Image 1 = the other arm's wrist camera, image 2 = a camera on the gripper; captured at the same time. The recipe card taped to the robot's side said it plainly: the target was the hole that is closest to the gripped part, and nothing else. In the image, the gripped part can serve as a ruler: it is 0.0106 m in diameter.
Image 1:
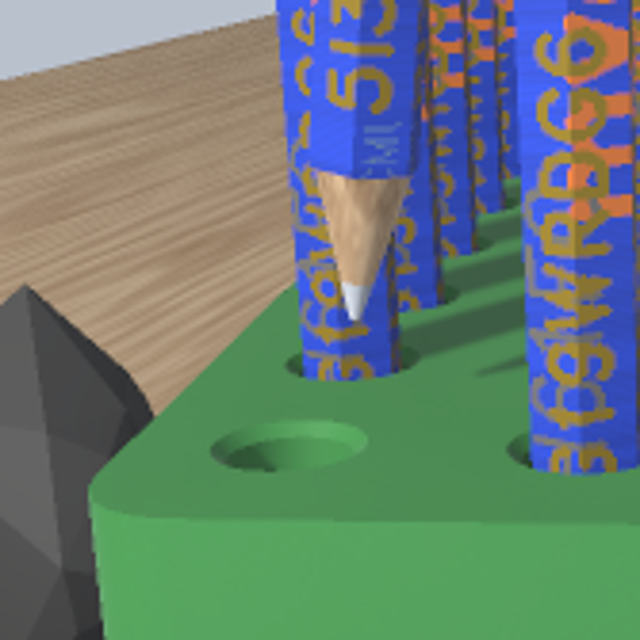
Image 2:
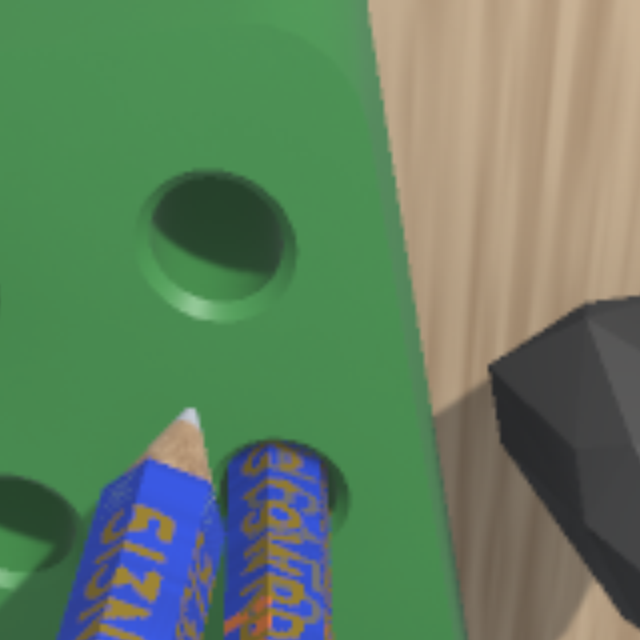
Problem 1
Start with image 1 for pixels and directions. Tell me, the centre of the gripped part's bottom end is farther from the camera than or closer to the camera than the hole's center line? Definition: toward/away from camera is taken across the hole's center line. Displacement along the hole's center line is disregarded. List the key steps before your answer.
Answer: Image 1: leading end at (355, 317), hole at (289, 444)
Image 2: leading end at (190, 412), hole at (216, 248)
Let g be the gap along the axis, d the offset away from image 1's camera, and s the offset to the right in image 1
s ≈ 6.8 mm
In image 1 it looks 11.3 mm out along the axis: 0.95 g + 0.32 d - 0.01 s = 11.3
In image 2 it looks 13.9 mm out along the axis: 0.48 g + 0.76 d + 0.44 s = 13.9
Solving: g = 9.1 mm, d = 8.6 mm
So: farther
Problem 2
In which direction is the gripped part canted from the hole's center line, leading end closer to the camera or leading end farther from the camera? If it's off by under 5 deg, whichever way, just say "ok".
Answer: ok
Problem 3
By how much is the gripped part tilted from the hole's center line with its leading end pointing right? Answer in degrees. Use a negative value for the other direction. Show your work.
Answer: Leading end at (355, 317)
20 mm back along its center line: (367, 104)
If it were straight, that would be at (341, 103)
The difference has a component of 25.9 px right
At about 11.18 px/mm, that's 25.9 / 11.18 = 2.3 mm
Its tail end leans asin(2.3 / 20) = 7° that way, so its leading end points left
So: -7
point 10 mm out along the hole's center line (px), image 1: (280, 337)
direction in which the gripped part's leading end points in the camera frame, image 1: [-0.08, 0.95, 0.31]
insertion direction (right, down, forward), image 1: [0.04, 0.96, 0.29]
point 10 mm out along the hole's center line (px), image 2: (214, 309)
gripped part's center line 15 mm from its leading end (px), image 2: (163, 516)
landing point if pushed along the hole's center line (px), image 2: (193, 355)
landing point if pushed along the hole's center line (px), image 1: (361, 410)
